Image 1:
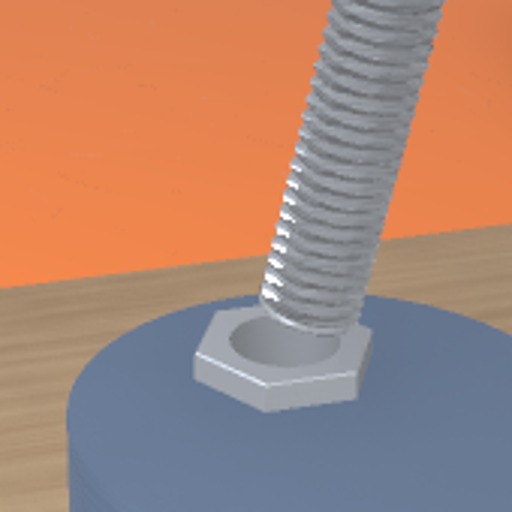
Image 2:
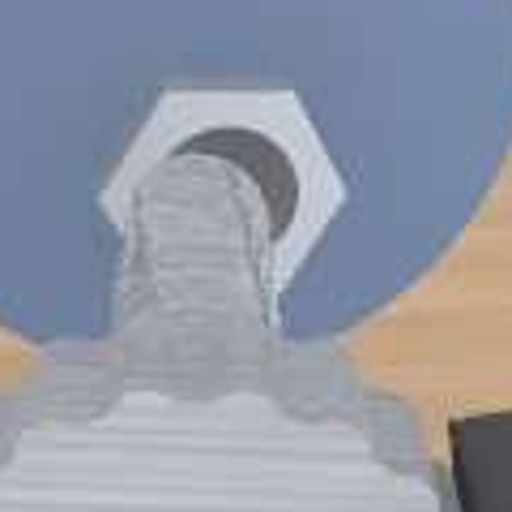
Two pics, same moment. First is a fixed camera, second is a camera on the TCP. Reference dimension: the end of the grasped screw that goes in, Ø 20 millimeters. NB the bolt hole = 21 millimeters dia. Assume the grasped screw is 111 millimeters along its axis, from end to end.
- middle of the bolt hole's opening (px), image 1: (285, 340)
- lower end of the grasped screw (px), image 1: (307, 310)
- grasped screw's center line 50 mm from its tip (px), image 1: (370, 67)
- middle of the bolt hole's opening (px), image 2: (225, 198)
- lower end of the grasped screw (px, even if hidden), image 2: (197, 220)
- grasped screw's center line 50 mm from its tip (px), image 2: (196, 364)
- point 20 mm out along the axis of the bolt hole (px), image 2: (252, 258)
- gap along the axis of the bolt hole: 5 mm
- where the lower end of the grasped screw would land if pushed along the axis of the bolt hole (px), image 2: (191, 206)
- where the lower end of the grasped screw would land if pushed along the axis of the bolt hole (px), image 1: (307, 334)
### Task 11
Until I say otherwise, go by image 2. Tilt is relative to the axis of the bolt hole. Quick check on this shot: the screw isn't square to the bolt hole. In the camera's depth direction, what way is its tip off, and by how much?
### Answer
Away from the camera, 8°
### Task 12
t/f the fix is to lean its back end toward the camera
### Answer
false
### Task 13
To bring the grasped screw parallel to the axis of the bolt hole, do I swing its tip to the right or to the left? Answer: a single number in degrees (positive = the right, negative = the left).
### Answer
-7
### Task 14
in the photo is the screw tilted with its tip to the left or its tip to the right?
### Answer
right
